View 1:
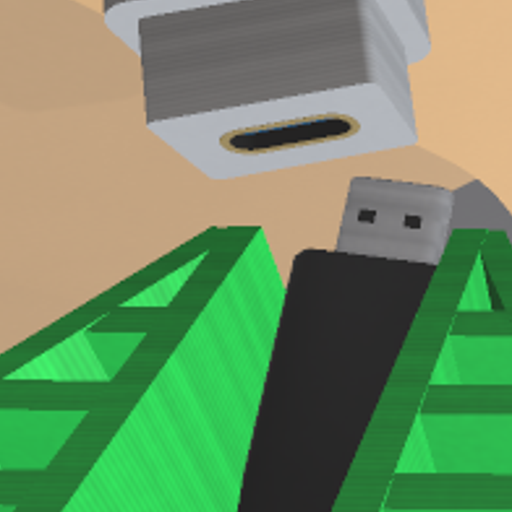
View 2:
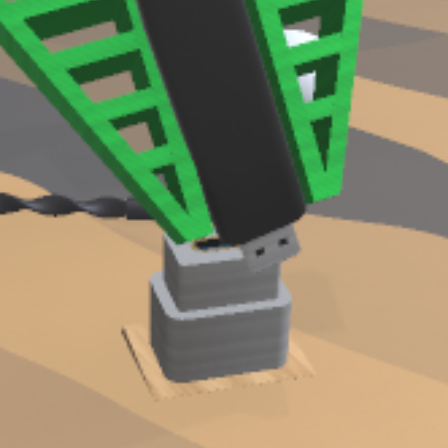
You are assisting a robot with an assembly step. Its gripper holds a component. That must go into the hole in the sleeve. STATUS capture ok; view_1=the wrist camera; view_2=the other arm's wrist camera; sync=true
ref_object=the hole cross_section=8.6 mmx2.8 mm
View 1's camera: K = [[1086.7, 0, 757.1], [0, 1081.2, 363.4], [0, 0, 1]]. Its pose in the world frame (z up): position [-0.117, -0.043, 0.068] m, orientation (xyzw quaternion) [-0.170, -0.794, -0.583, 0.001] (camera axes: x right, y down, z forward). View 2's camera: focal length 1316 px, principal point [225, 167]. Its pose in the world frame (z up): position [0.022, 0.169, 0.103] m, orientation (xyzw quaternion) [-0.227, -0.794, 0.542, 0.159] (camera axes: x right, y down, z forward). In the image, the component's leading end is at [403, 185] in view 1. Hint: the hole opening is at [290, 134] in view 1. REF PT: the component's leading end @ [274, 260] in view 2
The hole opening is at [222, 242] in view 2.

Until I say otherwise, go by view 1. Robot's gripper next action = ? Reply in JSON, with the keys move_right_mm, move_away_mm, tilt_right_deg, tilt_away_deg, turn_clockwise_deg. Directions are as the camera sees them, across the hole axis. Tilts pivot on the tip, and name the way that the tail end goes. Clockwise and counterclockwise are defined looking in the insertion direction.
{"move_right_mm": -7.5, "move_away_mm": -7.0, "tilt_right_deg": 18, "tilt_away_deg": -6, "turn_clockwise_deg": 0}
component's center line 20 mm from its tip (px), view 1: [350, 428]
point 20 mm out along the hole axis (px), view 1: [321, 398]
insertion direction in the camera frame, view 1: [-0.20, -0.96, 0.22]
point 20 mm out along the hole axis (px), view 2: [227, 121]
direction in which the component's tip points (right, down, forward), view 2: [0.27, 0.80, 0.53]
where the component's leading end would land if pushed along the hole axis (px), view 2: [274, 268]
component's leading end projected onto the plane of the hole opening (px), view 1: [401, 169]
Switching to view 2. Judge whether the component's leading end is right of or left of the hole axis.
right
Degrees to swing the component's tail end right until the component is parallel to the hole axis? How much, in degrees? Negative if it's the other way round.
+18
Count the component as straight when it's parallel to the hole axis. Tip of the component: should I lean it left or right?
Left.
